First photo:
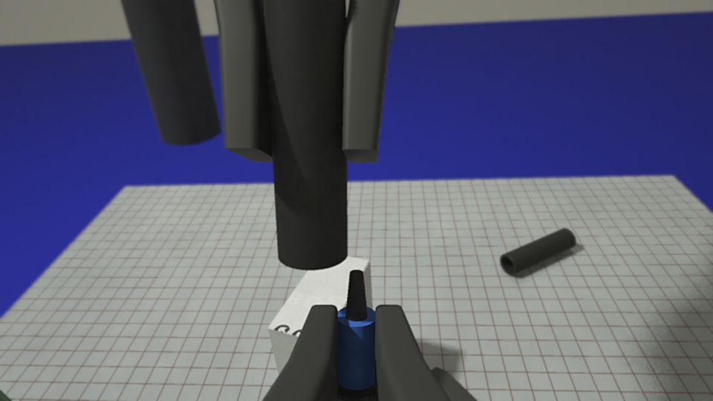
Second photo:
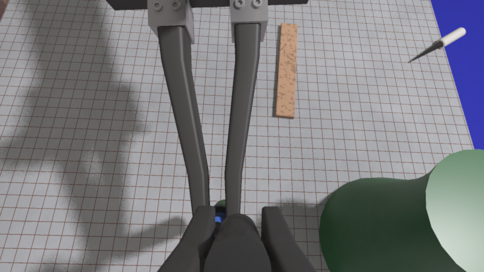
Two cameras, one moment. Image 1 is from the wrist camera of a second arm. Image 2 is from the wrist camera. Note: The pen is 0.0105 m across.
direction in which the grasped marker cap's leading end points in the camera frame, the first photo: [0.00, 0.95, 0.30]
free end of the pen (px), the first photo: (356, 272)
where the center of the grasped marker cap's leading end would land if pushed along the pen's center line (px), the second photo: (238, 231)
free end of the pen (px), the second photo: (215, 230)
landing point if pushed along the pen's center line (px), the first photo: (313, 271)
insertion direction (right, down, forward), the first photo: [0.00, 0.95, 0.30]
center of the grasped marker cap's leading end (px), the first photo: (313, 255)
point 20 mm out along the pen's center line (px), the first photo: (356, 187)
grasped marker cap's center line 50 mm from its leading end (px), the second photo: (237, 262)
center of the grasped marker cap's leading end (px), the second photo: (238, 232)
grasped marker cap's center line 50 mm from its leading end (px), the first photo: (305, 16)
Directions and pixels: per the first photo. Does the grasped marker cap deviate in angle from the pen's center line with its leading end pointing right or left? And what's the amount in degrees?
0°
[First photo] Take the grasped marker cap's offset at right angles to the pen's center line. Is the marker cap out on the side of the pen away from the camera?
Yes
